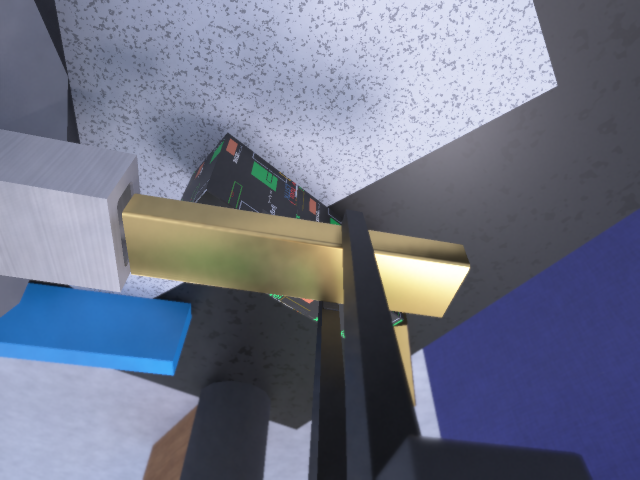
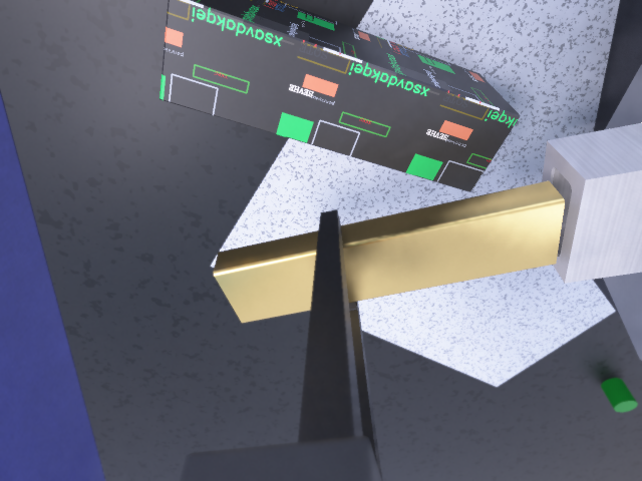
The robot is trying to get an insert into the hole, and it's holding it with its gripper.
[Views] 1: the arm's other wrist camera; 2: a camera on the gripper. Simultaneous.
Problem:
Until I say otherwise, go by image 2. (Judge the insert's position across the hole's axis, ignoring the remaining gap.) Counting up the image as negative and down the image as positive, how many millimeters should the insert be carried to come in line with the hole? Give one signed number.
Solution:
-3.6 mm
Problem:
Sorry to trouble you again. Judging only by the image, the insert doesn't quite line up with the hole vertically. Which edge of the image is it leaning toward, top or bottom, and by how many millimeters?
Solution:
Bottom, 3.6 mm
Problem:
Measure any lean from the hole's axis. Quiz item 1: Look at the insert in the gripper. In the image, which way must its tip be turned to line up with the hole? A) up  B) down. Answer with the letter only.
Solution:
B
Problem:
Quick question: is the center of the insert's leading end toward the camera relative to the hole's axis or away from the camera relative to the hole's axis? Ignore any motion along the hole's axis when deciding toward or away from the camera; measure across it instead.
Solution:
Toward
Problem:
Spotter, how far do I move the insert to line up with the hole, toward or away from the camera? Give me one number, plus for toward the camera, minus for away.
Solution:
-3.9 mm
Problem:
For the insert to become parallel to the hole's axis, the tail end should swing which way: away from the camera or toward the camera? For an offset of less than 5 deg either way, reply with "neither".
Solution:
neither
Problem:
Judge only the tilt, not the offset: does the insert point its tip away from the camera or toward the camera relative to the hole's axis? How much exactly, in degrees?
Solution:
0.6 deg toward
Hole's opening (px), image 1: (128, 225)
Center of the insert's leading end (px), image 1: (133, 235)
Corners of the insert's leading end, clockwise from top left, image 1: (135, 191), (143, 253), (131, 276), (121, 212)
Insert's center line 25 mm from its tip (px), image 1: (200, 245)
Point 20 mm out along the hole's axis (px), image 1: (181, 233)
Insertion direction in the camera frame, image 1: [-0.98, -0.17, -0.13]
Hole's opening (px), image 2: (555, 213)
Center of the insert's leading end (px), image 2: (551, 223)
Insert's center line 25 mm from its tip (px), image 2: (482, 237)
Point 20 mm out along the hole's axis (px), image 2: (501, 222)
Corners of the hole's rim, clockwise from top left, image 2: (553, 167), (571, 187), (558, 257), (543, 234)
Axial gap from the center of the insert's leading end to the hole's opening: 3.7 mm
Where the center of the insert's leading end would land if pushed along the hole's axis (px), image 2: (562, 222)
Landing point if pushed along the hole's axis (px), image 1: (123, 233)
